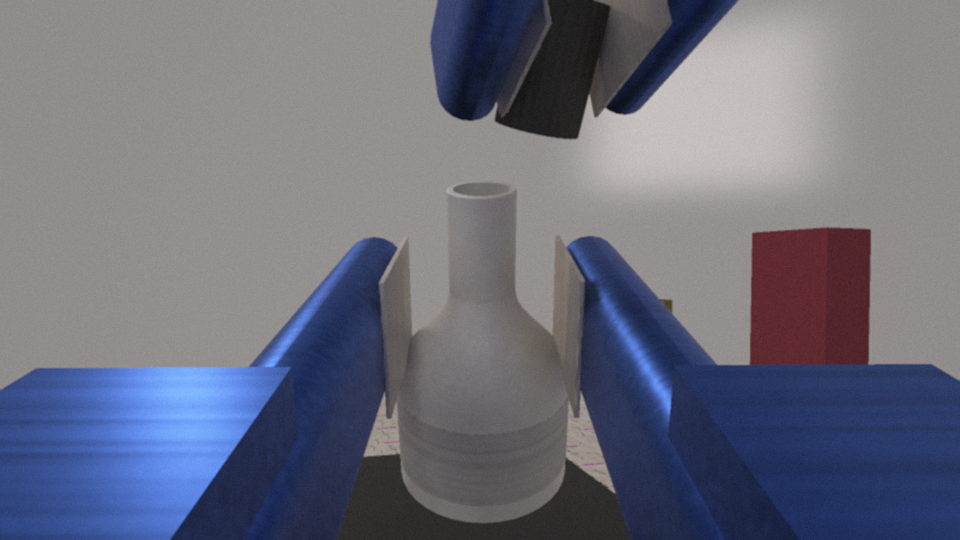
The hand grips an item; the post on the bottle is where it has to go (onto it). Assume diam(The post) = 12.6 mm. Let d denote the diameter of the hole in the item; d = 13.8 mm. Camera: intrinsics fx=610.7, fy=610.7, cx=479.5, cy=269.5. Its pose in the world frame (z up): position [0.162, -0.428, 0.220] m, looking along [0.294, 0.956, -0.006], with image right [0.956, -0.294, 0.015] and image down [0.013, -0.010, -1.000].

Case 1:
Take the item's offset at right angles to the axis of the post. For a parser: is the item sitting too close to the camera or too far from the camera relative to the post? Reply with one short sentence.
It is too far from the camera.

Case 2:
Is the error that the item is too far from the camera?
Yes

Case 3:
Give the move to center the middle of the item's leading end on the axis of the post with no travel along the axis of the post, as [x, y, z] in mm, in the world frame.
[-15.5, -12.9, -6.7]

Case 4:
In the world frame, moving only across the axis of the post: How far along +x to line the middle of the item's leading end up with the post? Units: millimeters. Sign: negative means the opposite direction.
-15.5

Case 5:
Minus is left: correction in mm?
-10.2 mm

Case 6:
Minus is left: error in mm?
10.2 mm

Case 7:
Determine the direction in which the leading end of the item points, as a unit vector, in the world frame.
[-0.07, 0.38, -0.92]

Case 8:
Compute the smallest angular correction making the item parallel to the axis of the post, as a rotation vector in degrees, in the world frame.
[-3, -10, -4]

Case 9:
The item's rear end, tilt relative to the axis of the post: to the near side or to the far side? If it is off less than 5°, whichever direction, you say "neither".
neither

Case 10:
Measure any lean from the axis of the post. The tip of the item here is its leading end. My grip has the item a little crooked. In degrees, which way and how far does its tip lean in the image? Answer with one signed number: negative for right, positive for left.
11.3°

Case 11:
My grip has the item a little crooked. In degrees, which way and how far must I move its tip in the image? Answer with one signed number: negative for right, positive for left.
-11.3°
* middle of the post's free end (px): (481, 188)
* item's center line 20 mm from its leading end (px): (559, 24)
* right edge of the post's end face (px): (516, 189)
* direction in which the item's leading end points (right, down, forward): [-0.19, 0.92, 0.35]
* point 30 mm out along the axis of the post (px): (480, 6)
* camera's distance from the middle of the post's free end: 11.0 cm
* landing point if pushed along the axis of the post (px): (535, 167)
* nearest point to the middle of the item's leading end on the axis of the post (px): (481, 144)
